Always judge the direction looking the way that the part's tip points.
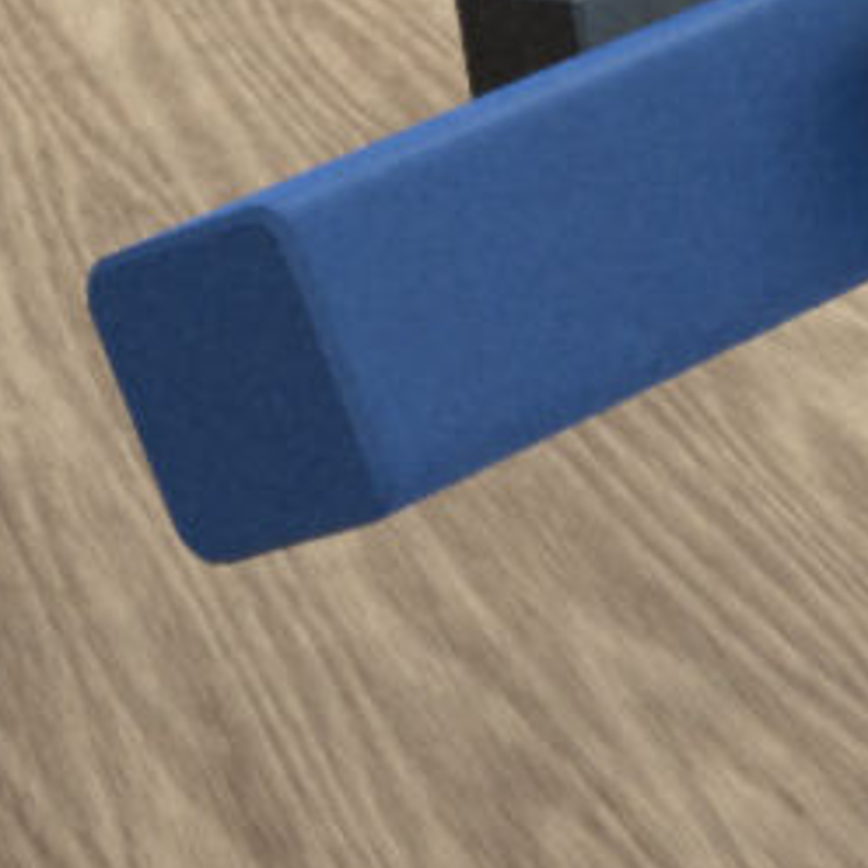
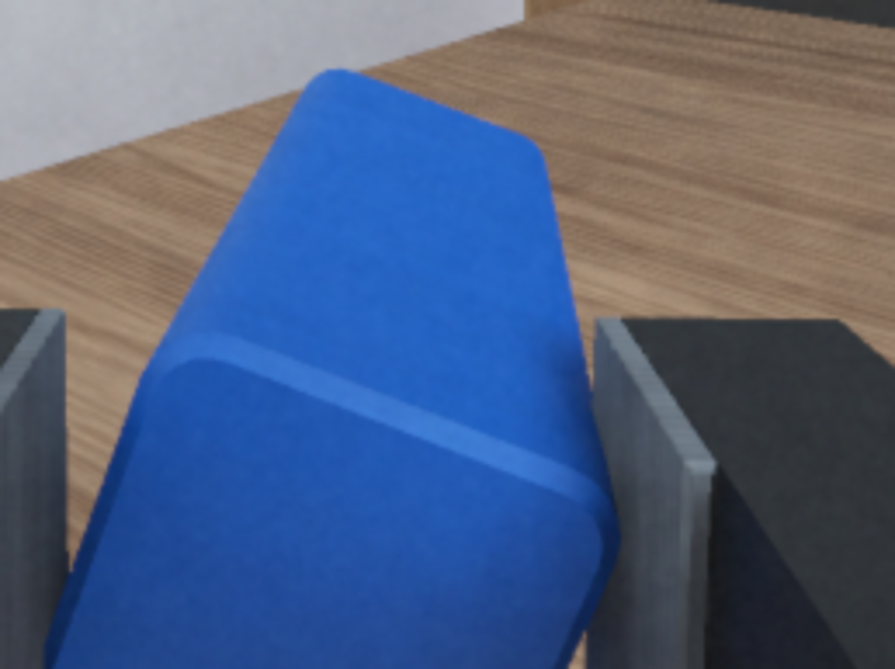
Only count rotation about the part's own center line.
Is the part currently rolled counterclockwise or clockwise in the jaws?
Clockwise

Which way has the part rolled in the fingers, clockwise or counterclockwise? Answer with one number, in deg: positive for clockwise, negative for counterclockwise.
+19.6
